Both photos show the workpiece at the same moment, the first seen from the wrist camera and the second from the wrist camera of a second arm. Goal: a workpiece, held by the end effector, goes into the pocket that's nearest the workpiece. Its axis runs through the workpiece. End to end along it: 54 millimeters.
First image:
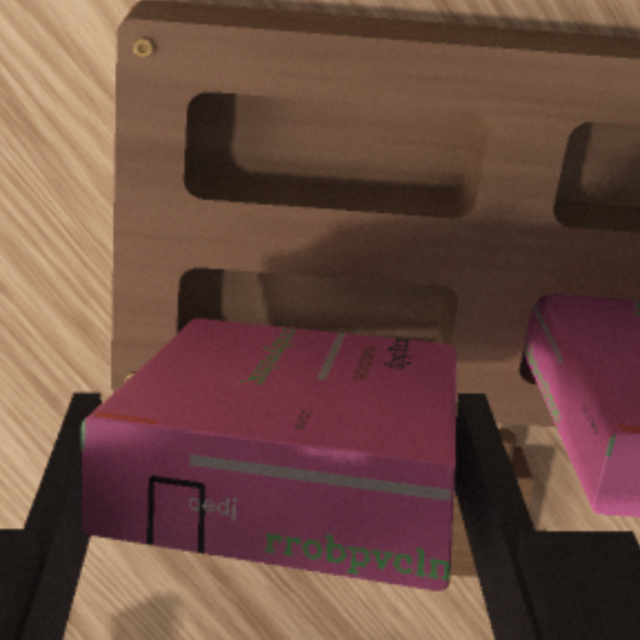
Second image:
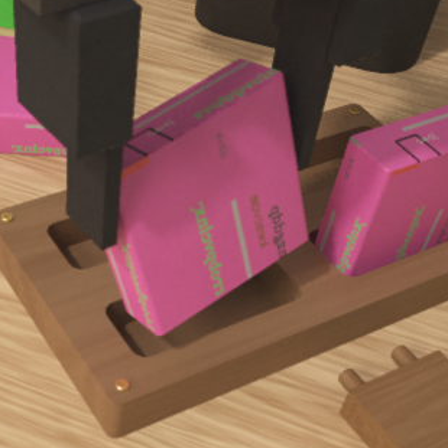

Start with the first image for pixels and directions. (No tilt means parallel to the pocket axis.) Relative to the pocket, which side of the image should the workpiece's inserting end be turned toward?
Left

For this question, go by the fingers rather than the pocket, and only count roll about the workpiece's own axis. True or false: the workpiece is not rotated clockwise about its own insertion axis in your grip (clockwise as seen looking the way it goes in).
False

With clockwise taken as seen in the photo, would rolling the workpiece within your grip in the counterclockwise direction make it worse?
No

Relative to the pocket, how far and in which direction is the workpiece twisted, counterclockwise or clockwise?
It's twisted 5° counterclockwise.

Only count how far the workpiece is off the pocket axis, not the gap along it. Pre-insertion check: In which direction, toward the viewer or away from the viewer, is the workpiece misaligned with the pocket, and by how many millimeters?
Away from the viewer, 3 mm

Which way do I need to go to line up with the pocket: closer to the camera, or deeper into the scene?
Closer to the camera.

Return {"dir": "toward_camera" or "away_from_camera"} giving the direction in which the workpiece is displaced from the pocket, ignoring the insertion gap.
{"dir": "away_from_camera"}

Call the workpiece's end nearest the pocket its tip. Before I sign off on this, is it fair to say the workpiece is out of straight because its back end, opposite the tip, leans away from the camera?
No

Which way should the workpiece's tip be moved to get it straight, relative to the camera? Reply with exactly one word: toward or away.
toward

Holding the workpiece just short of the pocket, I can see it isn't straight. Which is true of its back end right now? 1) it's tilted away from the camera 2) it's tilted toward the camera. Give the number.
2
